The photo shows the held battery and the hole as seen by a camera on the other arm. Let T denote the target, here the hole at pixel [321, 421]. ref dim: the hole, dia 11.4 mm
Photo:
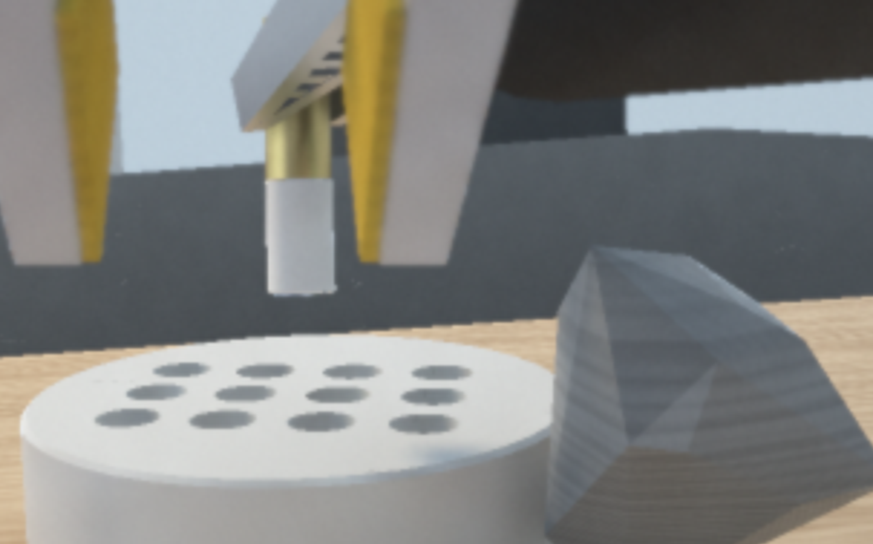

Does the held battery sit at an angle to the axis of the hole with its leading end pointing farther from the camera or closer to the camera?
Closer
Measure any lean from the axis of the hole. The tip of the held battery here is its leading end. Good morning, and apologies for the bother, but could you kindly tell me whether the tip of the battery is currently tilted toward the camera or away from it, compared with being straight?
Toward
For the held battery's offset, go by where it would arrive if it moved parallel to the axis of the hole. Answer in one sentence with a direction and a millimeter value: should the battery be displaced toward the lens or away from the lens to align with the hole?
It should be displaced 7 mm away from the lens.
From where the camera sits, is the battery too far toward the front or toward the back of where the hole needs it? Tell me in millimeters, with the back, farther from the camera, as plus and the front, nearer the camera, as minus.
-7 mm
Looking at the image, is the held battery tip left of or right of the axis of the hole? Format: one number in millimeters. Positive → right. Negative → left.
-2
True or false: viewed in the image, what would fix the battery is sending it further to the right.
True
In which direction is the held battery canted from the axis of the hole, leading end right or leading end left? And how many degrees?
Left, 1°
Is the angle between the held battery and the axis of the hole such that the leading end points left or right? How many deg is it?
Left, 1°
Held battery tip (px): (301, 293)
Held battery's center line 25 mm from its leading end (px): (297, 134)
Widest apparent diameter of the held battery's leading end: 64 px
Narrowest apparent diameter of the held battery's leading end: 4 px
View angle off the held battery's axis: 87°
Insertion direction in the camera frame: [0.05, 1.00, 0.04]
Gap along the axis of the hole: 23 mm
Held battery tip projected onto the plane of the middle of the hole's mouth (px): (308, 434)
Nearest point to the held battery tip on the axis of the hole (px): (315, 284)
